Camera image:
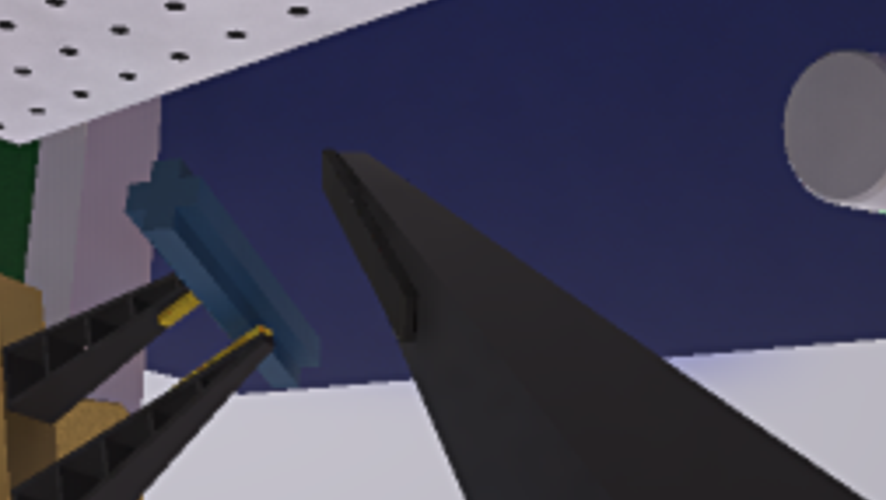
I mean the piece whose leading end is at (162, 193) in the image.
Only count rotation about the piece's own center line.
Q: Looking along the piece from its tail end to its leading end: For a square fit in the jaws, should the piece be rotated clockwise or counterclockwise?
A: Clockwise

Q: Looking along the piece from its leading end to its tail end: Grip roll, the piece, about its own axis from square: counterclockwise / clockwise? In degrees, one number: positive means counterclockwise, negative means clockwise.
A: -18

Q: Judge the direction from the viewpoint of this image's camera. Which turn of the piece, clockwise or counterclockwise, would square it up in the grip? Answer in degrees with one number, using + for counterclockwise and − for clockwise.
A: 18

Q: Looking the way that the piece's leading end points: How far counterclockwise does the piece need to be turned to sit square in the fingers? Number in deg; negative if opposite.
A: -18
